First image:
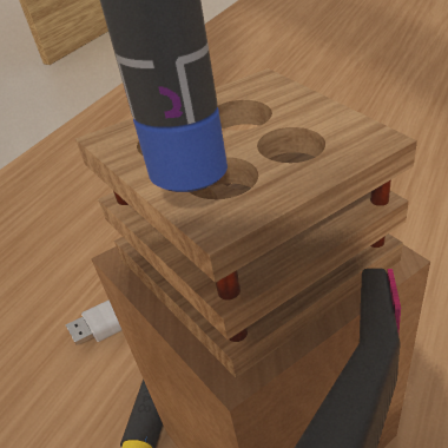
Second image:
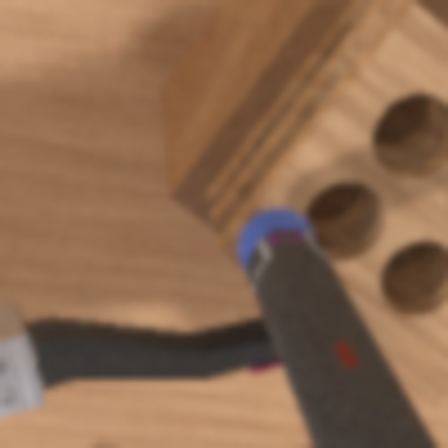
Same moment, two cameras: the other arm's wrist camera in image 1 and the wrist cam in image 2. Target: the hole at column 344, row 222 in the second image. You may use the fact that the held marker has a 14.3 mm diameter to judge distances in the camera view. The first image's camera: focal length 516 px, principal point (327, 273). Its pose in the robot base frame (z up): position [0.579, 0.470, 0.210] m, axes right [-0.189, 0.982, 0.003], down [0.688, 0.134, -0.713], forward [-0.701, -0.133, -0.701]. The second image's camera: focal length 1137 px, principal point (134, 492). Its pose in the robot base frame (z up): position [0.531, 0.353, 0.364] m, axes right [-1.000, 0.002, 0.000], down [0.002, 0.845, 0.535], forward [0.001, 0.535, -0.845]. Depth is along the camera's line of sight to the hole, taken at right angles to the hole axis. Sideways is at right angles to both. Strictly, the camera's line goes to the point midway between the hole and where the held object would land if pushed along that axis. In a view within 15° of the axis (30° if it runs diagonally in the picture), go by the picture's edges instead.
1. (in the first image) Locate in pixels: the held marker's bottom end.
(189, 174)
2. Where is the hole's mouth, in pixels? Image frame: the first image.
(221, 177)
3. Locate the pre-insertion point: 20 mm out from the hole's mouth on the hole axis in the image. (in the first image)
(206, 90)
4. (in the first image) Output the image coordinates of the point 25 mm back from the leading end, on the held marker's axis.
(158, 32)
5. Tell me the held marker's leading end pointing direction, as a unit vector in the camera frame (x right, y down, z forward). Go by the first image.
[0.01, 0.75, 0.66]
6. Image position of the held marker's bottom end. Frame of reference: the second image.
(275, 243)
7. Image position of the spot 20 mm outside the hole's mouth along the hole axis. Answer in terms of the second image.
(361, 258)
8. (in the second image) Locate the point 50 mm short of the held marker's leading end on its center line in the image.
(325, 349)
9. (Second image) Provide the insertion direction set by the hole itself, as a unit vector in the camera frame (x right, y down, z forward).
[0.00, -0.53, 0.85]
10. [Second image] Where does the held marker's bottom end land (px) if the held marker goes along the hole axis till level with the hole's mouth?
(269, 225)
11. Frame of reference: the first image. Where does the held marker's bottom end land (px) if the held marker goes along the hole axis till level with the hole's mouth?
(199, 218)
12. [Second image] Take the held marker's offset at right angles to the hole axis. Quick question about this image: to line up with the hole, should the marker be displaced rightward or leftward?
It should be displaced rightward.
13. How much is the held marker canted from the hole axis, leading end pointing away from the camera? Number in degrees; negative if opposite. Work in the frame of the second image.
0
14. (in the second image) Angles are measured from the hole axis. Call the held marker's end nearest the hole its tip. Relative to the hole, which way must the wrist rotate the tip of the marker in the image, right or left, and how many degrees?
Right, 3 degrees
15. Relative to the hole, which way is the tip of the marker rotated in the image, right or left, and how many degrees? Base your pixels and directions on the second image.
Left, 3 degrees
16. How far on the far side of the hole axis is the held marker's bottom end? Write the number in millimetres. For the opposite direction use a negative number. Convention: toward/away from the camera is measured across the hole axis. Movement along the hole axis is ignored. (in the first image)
-13.5
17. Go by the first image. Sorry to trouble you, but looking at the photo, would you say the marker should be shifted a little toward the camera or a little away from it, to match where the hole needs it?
away
